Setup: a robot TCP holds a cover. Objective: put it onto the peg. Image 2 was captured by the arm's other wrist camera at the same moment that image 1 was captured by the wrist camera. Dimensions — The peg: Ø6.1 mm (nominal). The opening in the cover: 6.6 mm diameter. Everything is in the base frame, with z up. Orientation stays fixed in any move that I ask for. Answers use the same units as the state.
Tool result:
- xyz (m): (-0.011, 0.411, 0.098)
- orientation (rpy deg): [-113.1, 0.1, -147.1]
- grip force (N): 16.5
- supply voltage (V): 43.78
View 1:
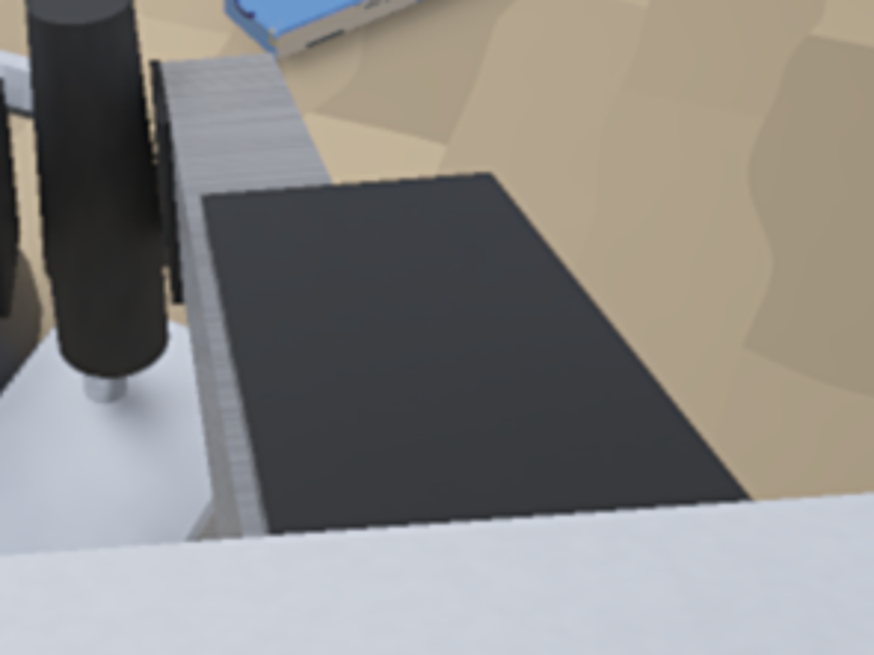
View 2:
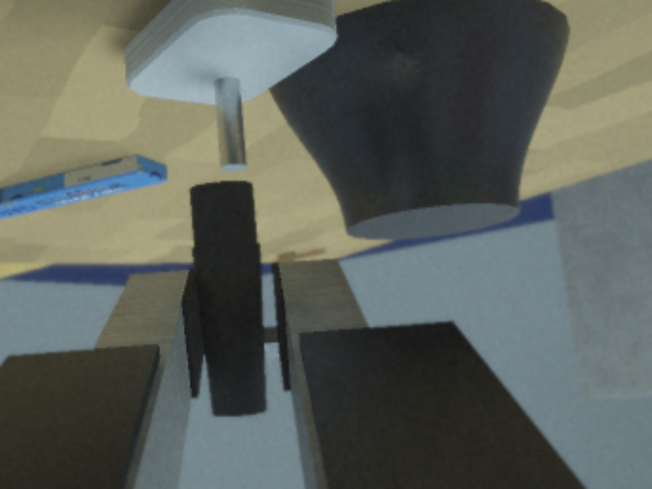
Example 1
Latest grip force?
16.5 N
